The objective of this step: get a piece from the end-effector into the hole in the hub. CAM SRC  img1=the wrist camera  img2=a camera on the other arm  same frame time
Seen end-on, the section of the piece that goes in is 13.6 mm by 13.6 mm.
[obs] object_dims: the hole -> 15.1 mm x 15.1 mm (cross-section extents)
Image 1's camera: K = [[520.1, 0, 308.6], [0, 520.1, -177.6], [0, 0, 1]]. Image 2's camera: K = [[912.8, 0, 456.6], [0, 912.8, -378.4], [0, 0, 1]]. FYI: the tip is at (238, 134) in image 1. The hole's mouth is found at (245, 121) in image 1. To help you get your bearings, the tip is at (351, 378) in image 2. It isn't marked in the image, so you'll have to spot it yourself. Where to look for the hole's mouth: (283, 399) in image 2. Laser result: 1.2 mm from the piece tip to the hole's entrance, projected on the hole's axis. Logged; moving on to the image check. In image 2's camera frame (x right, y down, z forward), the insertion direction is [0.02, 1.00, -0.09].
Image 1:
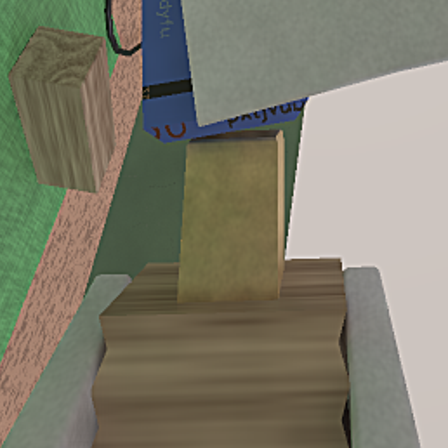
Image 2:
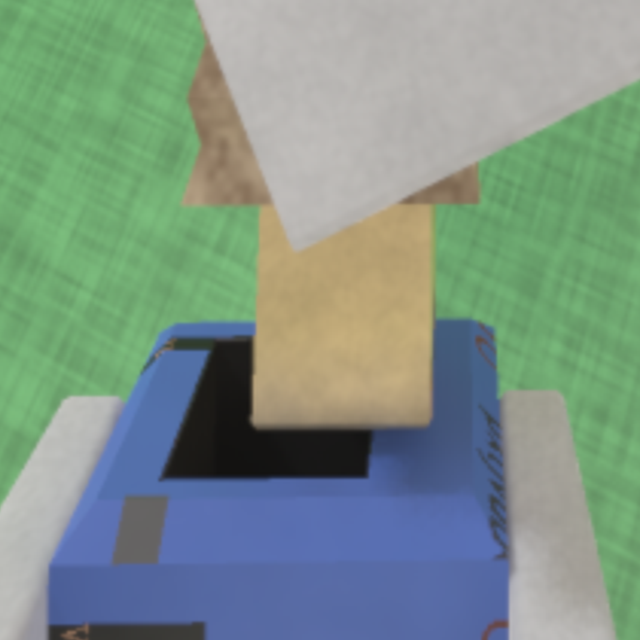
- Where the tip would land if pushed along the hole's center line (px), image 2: (351, 395)
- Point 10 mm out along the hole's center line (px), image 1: (251, 191)

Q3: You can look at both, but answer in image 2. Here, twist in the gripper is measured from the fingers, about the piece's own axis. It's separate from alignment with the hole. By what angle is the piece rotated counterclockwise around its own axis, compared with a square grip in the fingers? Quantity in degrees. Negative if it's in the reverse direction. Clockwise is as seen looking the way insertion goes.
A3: 0

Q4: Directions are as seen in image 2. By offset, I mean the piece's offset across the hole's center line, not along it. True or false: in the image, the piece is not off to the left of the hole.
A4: True

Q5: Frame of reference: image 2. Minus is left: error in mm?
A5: 6 mm
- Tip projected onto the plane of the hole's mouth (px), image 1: (238, 125)
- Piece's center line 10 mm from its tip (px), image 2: (353, 243)
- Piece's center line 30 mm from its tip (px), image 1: (232, 389)

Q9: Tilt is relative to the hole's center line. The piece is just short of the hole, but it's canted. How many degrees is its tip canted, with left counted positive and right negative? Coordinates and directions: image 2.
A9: +2°

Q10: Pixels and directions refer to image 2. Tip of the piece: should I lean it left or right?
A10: Right.
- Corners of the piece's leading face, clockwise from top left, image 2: (288, 336), (431, 336), (426, 428), (256, 429)

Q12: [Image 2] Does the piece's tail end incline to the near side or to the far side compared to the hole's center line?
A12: Far side
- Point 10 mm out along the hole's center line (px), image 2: (283, 271)
